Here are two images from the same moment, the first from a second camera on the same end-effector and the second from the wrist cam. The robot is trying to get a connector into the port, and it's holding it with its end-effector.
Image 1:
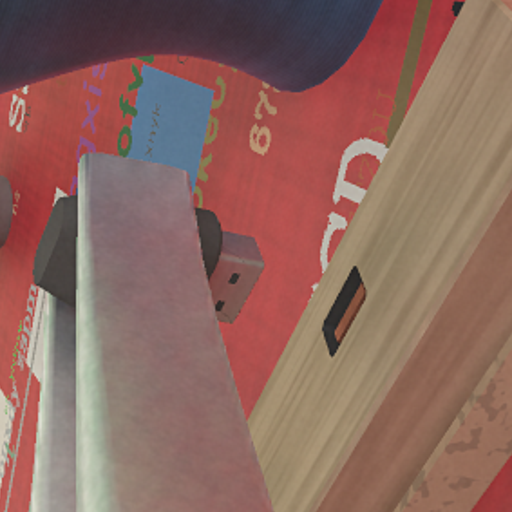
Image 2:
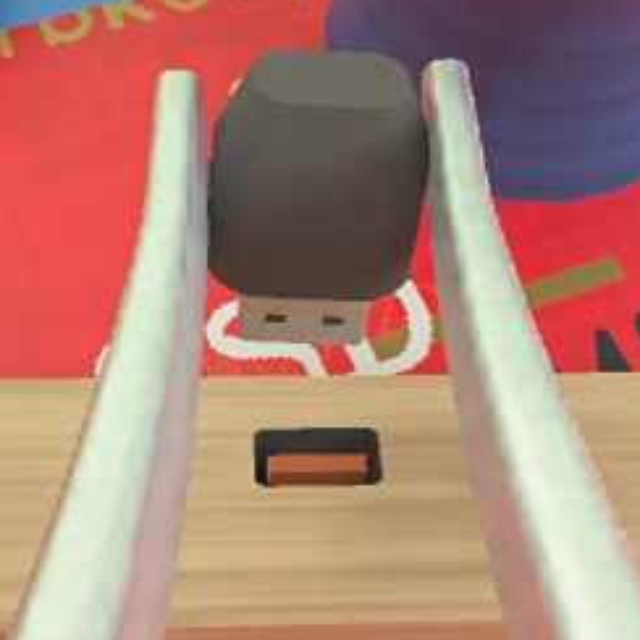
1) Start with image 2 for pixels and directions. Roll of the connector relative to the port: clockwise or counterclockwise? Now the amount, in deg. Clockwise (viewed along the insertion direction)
Clockwise, 1.4°
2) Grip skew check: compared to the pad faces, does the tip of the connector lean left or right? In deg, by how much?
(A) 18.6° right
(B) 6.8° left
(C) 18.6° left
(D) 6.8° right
B
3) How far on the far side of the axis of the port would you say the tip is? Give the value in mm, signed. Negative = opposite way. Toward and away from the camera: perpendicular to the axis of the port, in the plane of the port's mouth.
4
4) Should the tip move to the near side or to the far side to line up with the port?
Near side
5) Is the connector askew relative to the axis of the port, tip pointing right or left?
Left
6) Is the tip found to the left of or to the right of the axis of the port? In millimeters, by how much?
Left, 2 mm
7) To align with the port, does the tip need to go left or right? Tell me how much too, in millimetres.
Right, 2 mm
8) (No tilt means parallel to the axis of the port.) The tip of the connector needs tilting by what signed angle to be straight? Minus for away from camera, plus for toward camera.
+6.4°
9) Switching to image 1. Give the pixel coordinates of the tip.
(243, 280)
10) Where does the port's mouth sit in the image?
(343, 311)
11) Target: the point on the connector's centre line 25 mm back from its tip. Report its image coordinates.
(53, 242)
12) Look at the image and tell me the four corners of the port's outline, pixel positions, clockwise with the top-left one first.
(355, 262), (368, 294), (331, 360), (321, 326)
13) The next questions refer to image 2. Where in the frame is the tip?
(300, 316)
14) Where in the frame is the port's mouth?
(317, 456)
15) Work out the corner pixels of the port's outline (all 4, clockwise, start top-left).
(253, 428), (377, 427), (384, 485), (254, 487)
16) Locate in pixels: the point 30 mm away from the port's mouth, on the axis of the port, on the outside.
(335, 170)
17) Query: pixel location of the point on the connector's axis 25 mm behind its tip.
(330, 85)
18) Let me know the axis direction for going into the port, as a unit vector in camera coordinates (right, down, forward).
[-0.05, 0.84, 0.54]
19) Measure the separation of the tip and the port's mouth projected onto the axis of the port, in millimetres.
12 mm
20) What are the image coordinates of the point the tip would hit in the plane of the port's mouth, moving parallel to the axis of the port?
(295, 421)
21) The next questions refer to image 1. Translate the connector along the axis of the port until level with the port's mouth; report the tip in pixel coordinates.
(331, 301)
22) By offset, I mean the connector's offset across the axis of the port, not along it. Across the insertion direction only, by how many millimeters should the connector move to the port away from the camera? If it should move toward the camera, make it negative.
-4 mm
